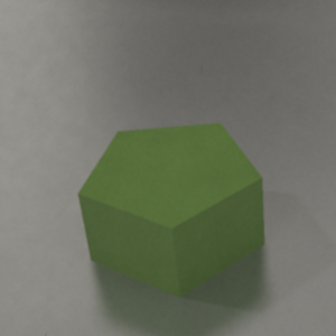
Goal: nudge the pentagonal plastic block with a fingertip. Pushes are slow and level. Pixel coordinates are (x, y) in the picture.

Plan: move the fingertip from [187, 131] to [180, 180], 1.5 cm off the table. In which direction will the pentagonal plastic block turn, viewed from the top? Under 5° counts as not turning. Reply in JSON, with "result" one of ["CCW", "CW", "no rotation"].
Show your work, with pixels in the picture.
In the picture, it goes mostly down.
The center of mass is at [174, 202].
The push's line passes through the center of mass.
Pushing down, through the center of mass, slides it with almost no turn.
Answer: {"result": "no rotation"}
